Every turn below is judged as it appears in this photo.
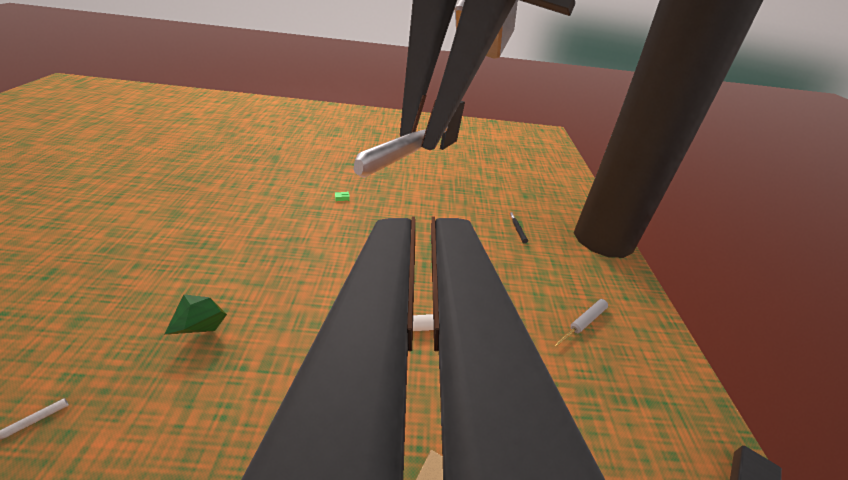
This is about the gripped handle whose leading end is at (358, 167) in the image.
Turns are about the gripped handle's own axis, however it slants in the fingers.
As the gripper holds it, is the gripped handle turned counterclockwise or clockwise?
counterclockwise
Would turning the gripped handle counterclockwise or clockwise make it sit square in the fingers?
clockwise
